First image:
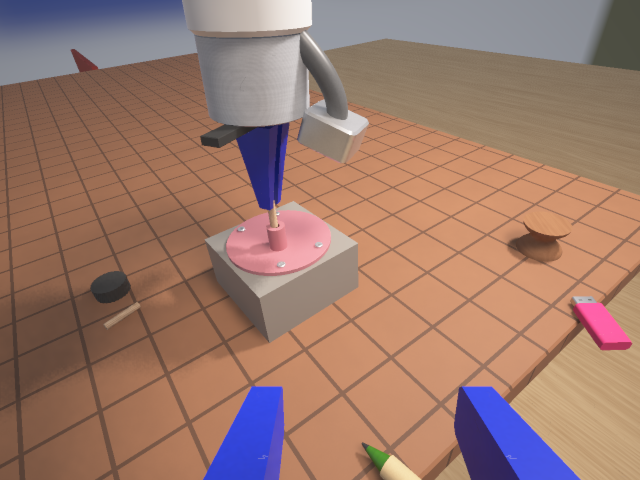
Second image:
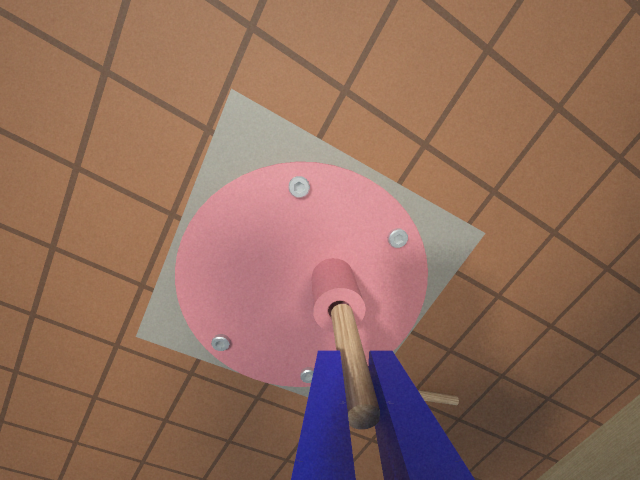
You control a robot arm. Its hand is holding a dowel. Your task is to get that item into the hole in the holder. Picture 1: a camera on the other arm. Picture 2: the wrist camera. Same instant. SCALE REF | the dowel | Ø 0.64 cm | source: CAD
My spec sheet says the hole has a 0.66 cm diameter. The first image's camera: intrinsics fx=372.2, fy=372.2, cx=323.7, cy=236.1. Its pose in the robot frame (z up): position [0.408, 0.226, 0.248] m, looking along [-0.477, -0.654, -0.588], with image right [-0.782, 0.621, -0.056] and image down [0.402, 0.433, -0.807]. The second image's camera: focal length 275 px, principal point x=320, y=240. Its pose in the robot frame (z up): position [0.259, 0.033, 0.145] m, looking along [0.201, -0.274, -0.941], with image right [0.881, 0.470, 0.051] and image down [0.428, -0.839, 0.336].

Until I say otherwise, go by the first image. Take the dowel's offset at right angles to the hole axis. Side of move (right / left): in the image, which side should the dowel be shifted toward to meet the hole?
Right
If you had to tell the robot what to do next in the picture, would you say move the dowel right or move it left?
I'd say move it right.
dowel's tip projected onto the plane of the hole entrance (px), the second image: x=341, y=312
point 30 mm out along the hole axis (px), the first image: x=270, y=193
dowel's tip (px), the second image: x=342, y=313
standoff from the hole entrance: 0.2 mm
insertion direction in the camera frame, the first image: [0.06, 0.81, 0.59]
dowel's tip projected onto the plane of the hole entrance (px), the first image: x=274, y=225
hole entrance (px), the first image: x=275, y=225
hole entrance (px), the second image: x=339, y=311
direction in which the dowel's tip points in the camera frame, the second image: [-0.05, -0.34, 0.94]
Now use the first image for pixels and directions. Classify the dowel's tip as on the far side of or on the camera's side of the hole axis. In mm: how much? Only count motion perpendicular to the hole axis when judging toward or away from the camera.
0.2 mm to the camera's side
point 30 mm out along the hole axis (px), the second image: x=358, y=403
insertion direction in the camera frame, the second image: [-0.05, -0.34, 0.94]
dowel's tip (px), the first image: x=274, y=225
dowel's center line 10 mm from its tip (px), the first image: x=272, y=215
